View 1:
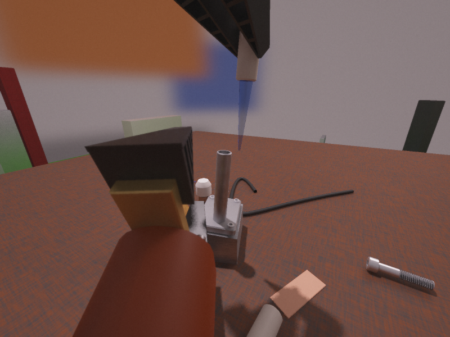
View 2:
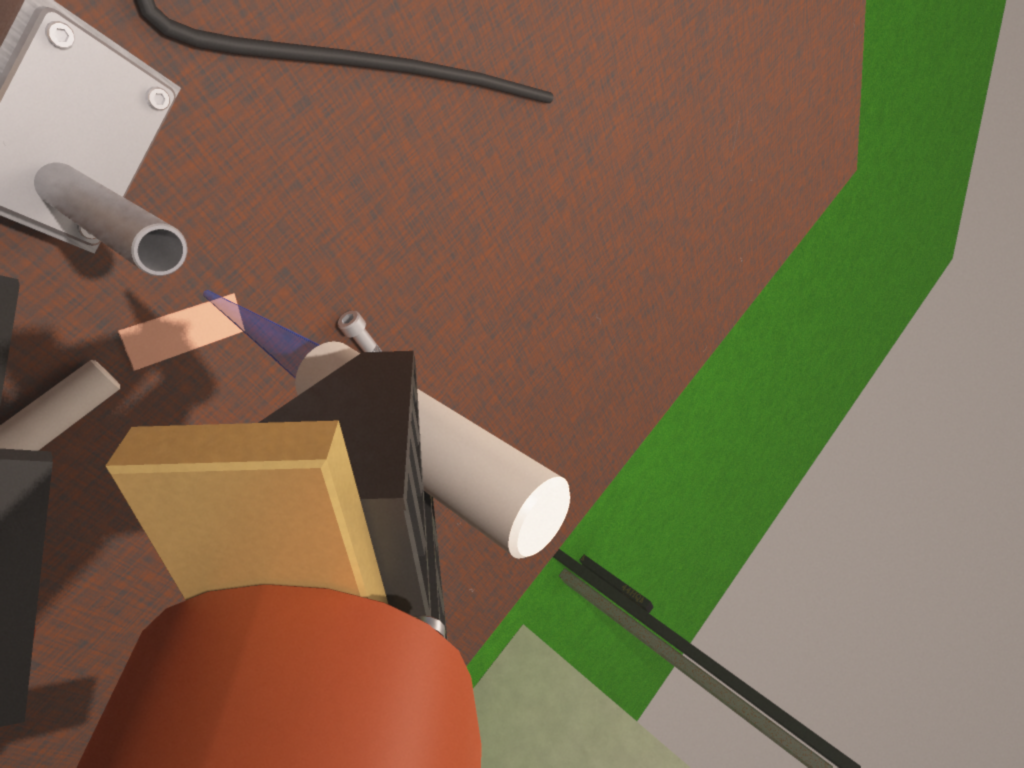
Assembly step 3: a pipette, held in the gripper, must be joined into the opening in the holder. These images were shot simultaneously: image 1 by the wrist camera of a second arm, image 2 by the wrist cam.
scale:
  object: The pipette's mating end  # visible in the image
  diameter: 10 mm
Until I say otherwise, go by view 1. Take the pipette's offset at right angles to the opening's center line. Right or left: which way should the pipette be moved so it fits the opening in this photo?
left
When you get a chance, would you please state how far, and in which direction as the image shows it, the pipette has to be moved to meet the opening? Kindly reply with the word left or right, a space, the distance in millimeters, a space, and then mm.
left 12.3 mm
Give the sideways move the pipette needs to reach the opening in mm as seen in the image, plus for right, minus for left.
-12.3 mm
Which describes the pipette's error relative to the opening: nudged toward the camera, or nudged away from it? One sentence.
It's nudged toward the camera.
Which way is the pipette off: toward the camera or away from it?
Toward the camera, 6.5 mm.
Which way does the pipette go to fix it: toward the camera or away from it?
Away from the camera, 6.5 mm.
